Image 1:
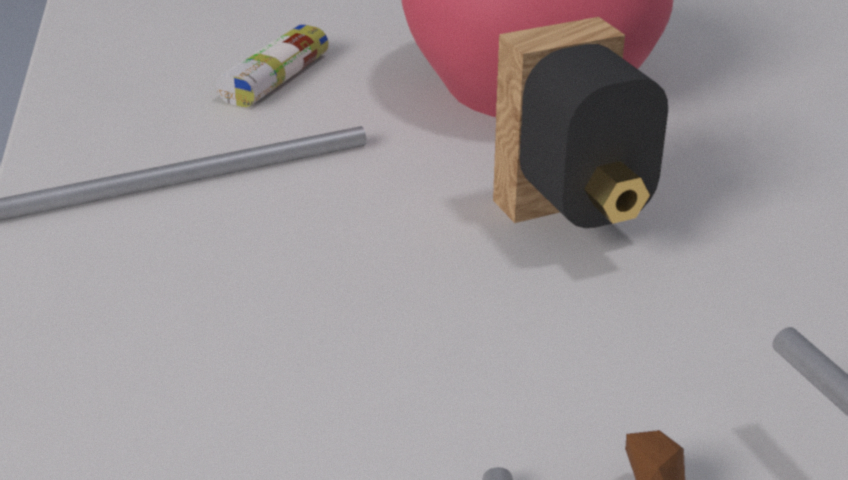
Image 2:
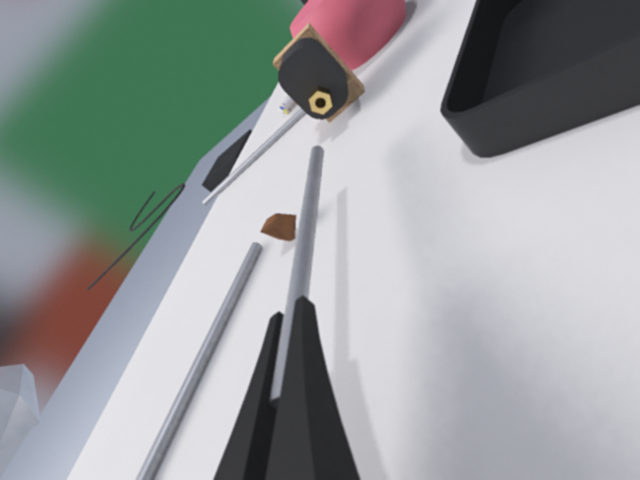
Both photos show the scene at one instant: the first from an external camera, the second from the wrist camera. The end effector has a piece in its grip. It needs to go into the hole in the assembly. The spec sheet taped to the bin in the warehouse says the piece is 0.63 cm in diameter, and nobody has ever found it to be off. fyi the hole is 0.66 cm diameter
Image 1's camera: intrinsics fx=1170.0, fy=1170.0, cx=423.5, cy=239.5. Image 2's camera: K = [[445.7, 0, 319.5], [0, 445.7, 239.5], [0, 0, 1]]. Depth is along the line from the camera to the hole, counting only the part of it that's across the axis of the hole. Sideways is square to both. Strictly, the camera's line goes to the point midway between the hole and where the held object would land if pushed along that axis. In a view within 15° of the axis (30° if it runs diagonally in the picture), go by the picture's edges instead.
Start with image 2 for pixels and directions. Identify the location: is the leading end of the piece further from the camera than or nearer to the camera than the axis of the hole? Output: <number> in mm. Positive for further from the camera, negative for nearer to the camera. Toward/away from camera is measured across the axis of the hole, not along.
0
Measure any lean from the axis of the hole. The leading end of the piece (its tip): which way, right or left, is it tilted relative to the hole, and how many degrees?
Right, 2°
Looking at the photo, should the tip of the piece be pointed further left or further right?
It should be pointed further left.
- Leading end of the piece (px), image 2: (317, 151)
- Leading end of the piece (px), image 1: (784, 339)
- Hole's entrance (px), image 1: (626, 200)
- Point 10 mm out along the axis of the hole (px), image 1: (647, 219)
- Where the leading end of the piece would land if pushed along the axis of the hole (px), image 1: (626, 199)
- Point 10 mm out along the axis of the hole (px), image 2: (320, 109)
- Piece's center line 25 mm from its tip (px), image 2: (313, 178)
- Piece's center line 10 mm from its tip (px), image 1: (814, 365)
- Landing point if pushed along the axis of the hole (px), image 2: (319, 102)
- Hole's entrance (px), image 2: (320, 103)
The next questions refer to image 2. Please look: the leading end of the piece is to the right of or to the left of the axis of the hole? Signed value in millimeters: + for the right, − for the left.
0
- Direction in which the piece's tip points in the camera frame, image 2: [0.05, -0.60, 0.80]
